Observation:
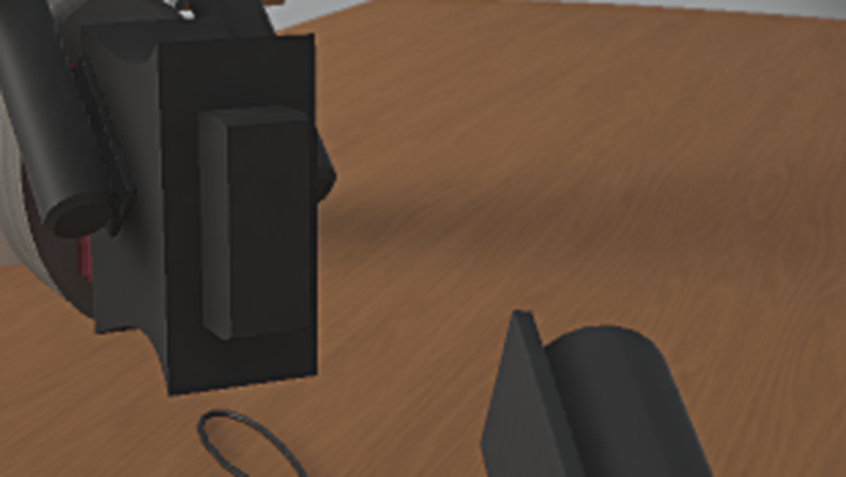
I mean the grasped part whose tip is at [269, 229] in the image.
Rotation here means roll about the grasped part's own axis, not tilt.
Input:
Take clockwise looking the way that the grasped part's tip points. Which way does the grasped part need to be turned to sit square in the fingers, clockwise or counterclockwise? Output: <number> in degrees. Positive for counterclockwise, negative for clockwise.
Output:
0
